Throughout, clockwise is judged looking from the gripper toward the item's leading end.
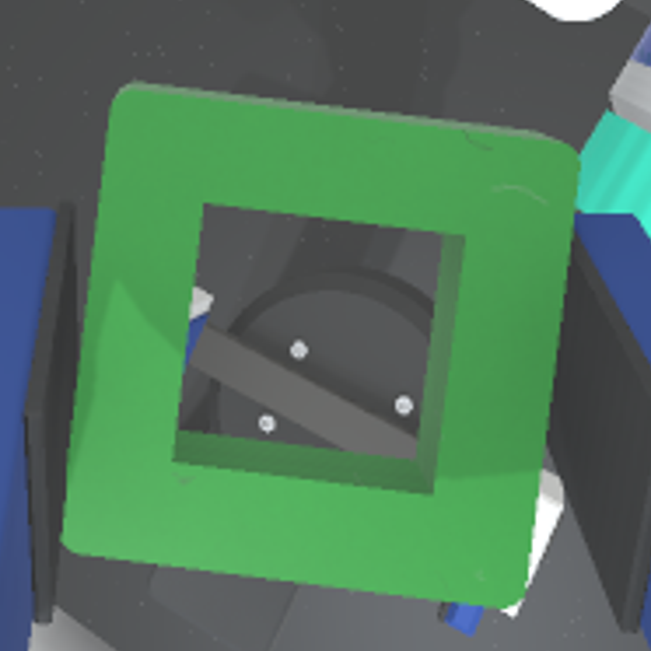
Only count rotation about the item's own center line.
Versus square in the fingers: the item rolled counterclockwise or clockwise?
Clockwise
